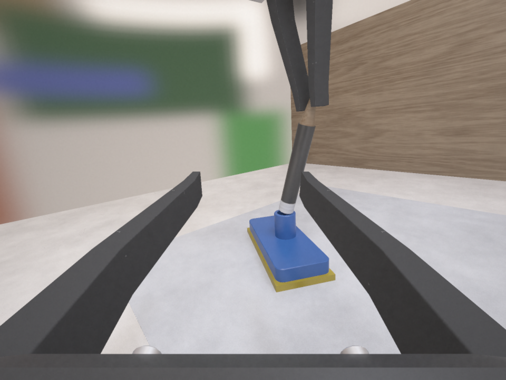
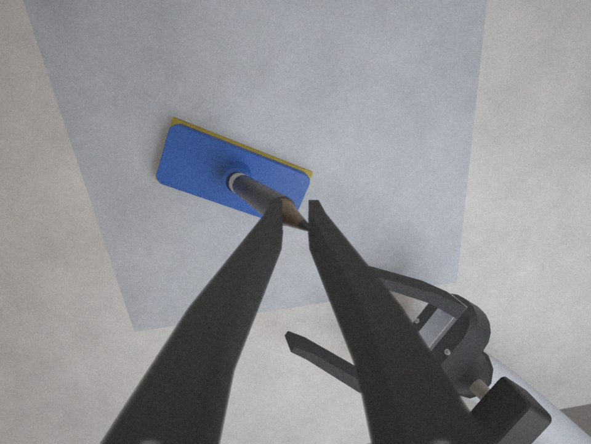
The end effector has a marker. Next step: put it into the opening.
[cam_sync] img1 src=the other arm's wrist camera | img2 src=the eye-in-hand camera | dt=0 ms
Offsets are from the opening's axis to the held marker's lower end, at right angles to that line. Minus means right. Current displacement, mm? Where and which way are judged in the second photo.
-2.0 mm
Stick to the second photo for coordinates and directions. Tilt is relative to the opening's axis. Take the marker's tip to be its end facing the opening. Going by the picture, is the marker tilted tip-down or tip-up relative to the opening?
tip-down
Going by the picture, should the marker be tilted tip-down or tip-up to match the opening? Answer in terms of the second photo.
tip-up
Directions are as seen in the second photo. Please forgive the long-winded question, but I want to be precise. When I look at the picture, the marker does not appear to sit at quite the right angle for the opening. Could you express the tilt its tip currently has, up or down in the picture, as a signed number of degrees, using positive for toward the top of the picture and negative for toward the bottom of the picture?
-4°
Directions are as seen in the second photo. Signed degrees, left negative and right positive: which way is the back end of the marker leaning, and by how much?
+16°
